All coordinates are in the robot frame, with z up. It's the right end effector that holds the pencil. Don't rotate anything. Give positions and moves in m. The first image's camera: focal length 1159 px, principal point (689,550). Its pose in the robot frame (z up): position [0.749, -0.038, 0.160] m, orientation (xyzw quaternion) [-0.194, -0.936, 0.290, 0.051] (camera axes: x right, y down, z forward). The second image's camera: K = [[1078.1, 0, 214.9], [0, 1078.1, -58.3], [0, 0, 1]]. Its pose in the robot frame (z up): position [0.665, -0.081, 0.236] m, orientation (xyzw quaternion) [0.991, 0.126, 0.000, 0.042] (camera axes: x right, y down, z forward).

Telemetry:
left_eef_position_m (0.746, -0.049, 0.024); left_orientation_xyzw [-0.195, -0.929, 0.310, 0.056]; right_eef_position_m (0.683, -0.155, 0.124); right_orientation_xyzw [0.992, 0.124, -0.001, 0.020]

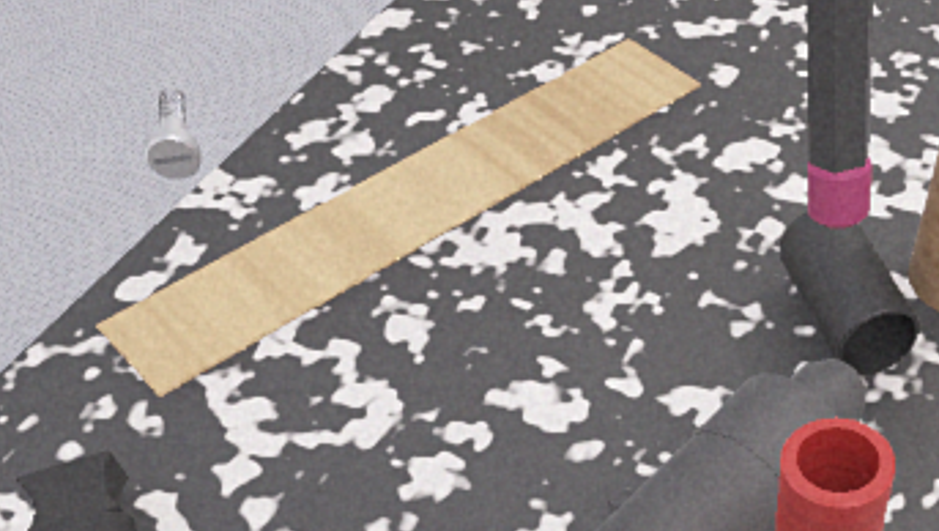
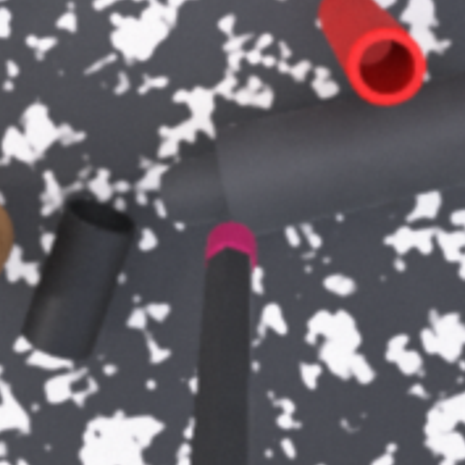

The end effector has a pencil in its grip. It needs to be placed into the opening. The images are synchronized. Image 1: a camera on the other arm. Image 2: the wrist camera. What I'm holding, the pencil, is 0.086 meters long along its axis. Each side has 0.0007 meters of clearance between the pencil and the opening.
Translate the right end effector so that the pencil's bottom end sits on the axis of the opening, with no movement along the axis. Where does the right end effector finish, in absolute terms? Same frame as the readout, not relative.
(0.701, -0.119, 0.124)
